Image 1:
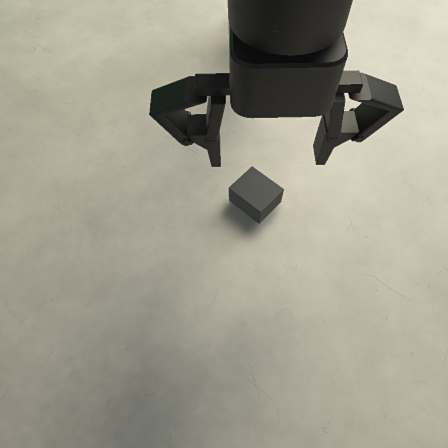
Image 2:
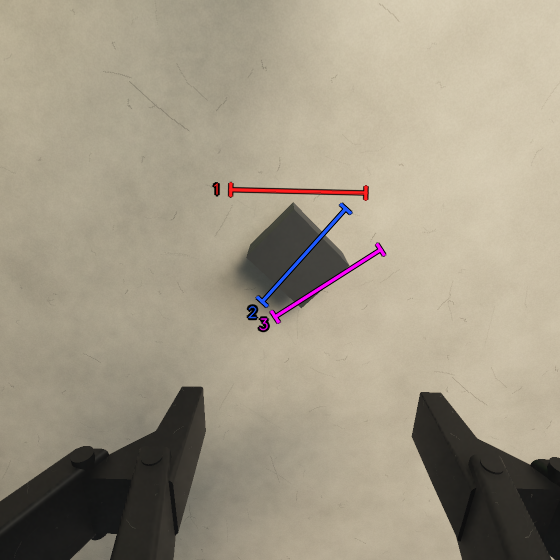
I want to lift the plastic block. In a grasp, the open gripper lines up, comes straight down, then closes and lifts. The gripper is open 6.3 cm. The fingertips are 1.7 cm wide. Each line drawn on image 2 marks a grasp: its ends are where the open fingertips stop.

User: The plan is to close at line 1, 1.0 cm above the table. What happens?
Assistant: It slips out as the fingers close.
